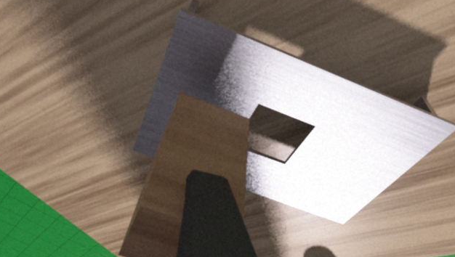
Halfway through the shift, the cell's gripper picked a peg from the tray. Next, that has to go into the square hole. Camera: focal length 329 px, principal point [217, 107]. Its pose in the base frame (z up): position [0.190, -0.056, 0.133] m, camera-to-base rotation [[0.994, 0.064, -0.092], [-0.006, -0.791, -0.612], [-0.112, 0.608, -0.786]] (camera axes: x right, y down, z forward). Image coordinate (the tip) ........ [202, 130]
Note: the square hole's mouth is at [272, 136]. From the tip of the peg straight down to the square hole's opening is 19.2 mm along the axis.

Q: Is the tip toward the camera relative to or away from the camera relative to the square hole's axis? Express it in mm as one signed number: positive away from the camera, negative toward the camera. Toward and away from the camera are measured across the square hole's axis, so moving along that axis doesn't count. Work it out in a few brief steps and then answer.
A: Tip at [202, 130], square hole at [272, 136]
Gap along the axis ≈ 19.2 mm
Pushed straight in, it lands at [209, 100]
Its miss has a component of 30.6 px toward the camera
Scale that way ≈ 1.77 px/mm
Offset = 30.6 / 1.77 = 17.3 mm
So: -17.3

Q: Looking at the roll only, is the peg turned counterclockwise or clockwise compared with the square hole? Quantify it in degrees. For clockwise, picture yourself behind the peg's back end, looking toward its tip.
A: clockwise, 1 degree

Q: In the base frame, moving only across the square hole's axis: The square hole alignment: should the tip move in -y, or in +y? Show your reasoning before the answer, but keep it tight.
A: Move right ≈ 28.7 mm, along [1.00, -0.03, 0.00]
Move away from the camera ≈ 17.2 mm, along [-0.03, -1.00, 0.00]
y: 28.7 × -0.03 + 17.2 × -1.0 = -18.1 mm
So: -y

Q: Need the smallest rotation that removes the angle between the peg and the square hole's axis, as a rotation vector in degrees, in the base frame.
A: [0, 0, 0]

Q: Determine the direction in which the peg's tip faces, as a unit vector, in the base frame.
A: [0.00, 0.00, -1.00]

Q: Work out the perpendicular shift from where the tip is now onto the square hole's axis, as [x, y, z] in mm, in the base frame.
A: [28.2, -17.9, 0.0]

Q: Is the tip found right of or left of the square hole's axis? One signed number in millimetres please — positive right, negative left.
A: -28.7

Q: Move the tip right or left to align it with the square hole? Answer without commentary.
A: right
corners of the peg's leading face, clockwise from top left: [180, 91], [249, 118], [221, 163], [159, 140]
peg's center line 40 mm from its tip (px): [181, 224]
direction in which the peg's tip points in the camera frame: [0.11, -0.61, 0.79]
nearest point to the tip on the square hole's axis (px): [273, 168]
